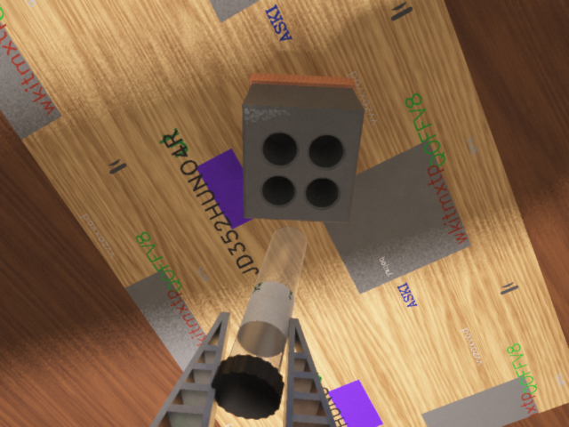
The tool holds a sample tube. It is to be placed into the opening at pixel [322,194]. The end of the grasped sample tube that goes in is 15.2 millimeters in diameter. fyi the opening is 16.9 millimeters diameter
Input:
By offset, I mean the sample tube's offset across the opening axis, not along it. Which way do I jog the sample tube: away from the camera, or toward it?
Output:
toward

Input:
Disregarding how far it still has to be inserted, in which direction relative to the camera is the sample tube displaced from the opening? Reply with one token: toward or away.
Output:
away

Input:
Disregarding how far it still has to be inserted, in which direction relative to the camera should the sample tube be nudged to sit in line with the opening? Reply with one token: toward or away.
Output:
toward

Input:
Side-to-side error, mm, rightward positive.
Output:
-16.1 mm

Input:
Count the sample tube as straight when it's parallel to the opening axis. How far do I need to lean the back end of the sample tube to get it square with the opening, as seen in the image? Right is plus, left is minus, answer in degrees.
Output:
8°
